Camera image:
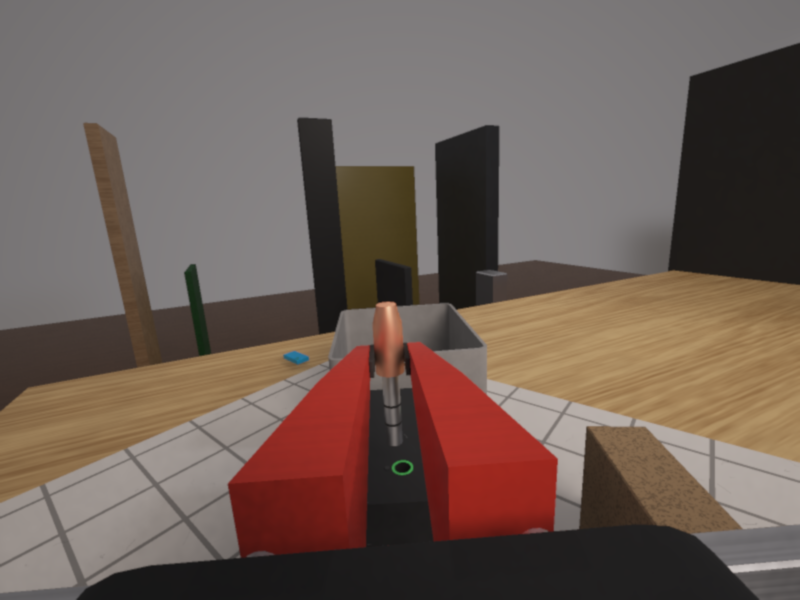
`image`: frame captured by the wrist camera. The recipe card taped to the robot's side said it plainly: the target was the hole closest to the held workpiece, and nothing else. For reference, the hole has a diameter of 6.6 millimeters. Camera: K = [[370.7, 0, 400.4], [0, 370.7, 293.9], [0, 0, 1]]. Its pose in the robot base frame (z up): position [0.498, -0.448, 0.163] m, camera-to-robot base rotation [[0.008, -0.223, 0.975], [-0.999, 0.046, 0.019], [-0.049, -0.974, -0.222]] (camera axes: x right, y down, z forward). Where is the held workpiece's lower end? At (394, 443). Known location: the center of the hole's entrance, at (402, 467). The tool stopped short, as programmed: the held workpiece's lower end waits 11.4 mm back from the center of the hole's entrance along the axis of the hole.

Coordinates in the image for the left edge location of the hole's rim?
(394, 468)
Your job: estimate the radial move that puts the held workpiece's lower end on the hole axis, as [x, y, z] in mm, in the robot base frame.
[0.6, -2.5, 0.0]
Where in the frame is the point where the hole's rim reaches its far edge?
(402, 462)
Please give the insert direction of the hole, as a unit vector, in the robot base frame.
[0.00, 0.00, -1.00]
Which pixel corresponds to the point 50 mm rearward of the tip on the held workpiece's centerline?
(386, 319)
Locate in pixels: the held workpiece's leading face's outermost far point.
(394, 439)
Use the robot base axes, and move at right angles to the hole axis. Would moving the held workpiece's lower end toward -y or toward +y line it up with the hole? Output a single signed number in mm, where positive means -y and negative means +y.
2.5
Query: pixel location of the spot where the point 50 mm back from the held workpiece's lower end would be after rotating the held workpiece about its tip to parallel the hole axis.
(387, 319)
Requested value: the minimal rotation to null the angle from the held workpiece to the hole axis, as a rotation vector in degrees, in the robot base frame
[0, -1, 0]
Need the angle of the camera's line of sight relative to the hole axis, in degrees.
52°
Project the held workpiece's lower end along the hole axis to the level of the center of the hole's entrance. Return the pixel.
(396, 468)
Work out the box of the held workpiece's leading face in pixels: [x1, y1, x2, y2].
[389, 439, 400, 446]
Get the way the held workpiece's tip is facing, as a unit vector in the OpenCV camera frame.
[0.05, 0.98, 0.21]
